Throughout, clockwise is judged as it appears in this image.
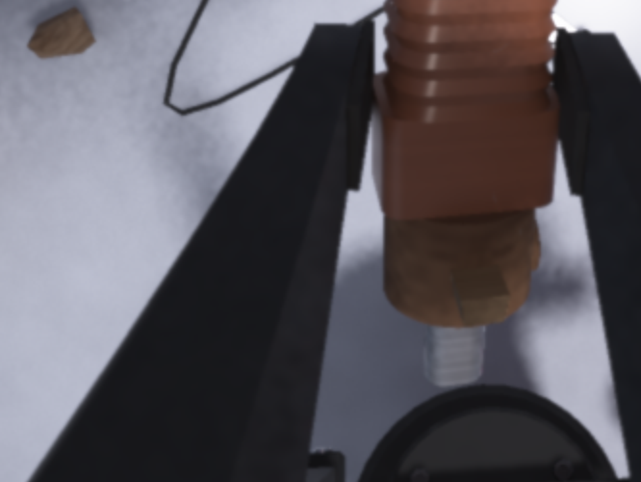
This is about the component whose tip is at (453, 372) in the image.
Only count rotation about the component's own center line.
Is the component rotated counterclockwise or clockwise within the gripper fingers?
Counterclockwise
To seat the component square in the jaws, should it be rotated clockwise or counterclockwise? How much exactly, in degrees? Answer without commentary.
Clockwise, 11°
